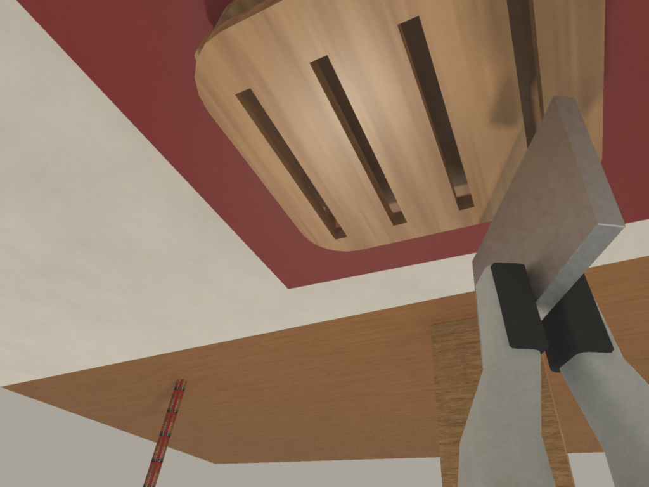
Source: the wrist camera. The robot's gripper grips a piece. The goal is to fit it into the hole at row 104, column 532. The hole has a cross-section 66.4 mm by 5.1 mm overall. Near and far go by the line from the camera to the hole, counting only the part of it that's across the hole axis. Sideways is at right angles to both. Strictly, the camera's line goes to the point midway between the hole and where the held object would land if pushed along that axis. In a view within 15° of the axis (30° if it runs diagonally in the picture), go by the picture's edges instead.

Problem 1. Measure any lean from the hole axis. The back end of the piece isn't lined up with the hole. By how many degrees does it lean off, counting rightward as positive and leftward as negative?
-2.8°
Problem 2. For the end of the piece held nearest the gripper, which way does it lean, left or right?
left
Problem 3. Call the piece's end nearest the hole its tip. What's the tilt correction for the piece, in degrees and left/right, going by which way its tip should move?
2.8° left
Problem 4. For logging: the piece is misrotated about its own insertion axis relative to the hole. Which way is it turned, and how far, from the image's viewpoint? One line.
clockwise 26.3 degrees
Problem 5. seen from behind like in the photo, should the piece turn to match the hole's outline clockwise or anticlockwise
anticlockwise
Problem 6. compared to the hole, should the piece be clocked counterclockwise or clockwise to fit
counterclockwise
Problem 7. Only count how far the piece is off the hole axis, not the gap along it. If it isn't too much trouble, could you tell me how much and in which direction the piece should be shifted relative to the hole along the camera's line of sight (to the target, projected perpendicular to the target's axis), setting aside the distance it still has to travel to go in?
21.4 mm toward the camera
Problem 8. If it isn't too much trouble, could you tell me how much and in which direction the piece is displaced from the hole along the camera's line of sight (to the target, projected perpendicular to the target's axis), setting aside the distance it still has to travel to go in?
21.4 mm away from the camera
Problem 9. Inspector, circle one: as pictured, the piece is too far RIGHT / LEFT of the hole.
Left
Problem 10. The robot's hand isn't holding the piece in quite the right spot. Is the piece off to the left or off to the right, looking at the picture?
It's off to the left.
